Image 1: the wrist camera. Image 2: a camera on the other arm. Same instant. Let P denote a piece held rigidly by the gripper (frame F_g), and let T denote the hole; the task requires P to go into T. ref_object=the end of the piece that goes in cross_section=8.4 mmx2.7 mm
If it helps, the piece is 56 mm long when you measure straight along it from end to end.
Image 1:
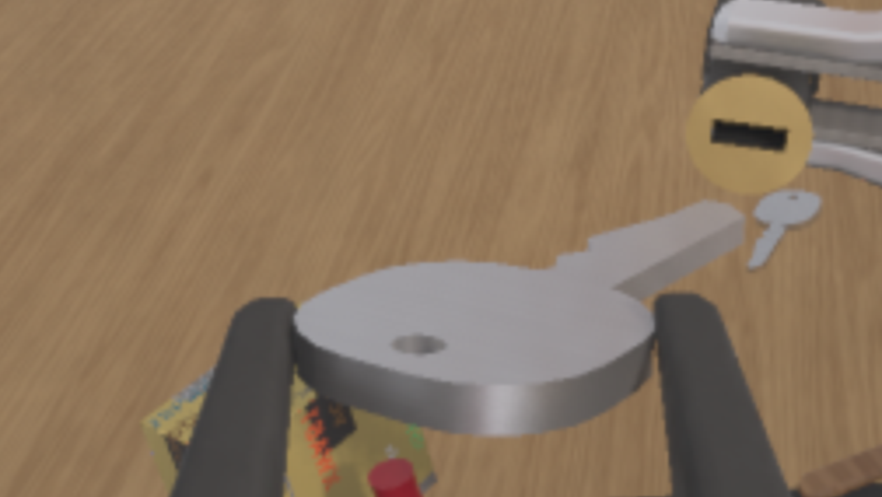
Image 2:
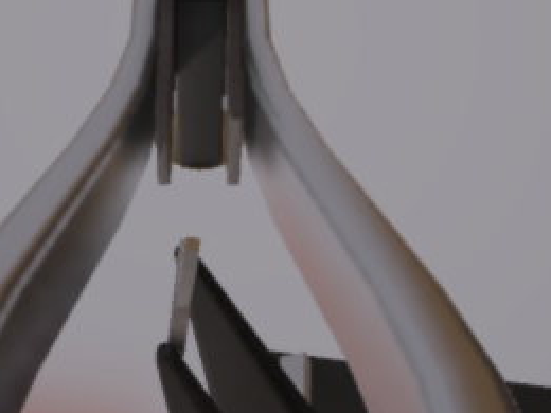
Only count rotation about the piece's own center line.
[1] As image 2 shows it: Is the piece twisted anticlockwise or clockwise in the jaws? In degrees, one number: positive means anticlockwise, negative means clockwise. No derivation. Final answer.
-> +3
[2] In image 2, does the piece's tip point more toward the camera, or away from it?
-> toward
